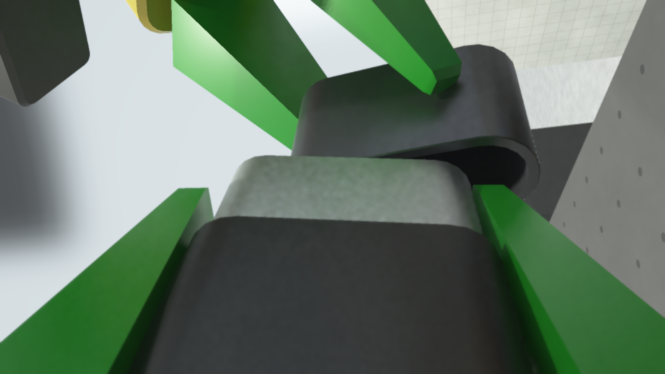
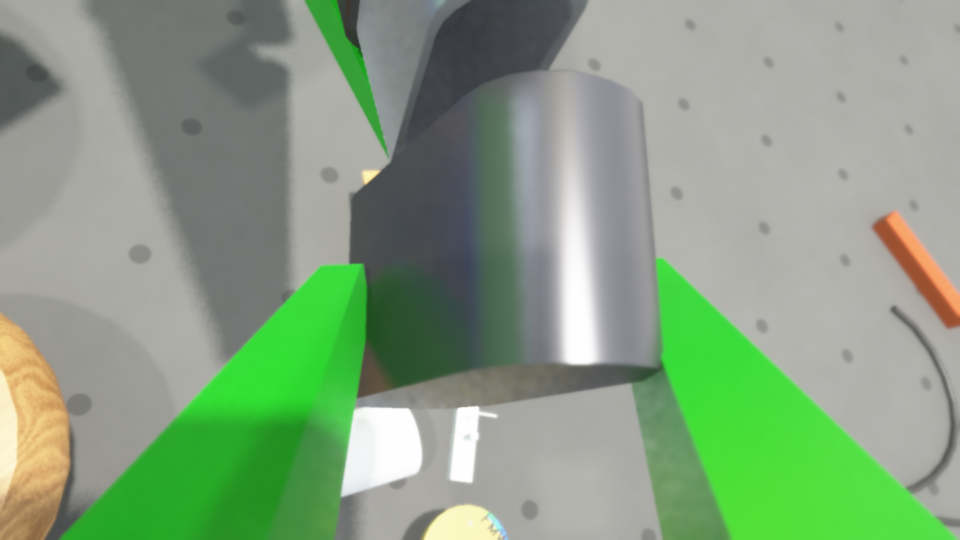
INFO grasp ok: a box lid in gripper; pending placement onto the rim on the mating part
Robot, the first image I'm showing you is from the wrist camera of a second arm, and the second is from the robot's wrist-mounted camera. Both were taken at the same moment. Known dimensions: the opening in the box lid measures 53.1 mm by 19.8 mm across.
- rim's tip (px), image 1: x=349, y=194
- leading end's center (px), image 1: x=404, y=190
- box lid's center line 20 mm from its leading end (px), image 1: x=404, y=131
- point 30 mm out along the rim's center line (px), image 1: x=356, y=130
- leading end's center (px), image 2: x=478, y=166
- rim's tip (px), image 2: x=474, y=95
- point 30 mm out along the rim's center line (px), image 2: x=536, y=311
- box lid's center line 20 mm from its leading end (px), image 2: x=480, y=298
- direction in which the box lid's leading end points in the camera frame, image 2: [-0.02, -0.96, 0.27]
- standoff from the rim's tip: 5 mm
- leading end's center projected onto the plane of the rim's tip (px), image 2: x=469, y=135
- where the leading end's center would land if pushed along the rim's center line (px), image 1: x=405, y=204
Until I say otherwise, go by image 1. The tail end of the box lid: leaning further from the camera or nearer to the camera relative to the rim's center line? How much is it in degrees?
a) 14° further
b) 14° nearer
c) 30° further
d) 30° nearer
b
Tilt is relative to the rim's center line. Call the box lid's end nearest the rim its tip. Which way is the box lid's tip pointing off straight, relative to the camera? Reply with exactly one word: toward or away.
away
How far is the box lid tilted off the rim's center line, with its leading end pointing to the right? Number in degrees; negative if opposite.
-1
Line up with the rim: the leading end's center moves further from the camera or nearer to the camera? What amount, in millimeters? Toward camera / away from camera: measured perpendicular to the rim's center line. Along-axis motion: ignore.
2 mm nearer
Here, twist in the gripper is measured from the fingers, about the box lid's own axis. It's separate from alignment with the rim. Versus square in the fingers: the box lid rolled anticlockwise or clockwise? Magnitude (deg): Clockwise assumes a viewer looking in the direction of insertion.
32° clockwise
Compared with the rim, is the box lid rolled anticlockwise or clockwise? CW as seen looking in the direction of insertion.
clockwise
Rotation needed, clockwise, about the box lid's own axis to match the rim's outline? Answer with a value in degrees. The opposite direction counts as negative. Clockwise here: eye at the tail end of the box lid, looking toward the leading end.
-17
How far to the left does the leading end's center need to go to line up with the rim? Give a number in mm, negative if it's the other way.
12
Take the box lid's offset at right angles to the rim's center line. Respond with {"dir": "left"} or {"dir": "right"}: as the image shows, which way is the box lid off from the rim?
{"dir": "right"}
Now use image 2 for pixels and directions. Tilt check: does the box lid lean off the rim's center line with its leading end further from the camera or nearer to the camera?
further
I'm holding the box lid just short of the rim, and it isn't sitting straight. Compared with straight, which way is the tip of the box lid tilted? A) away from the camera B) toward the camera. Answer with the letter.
A
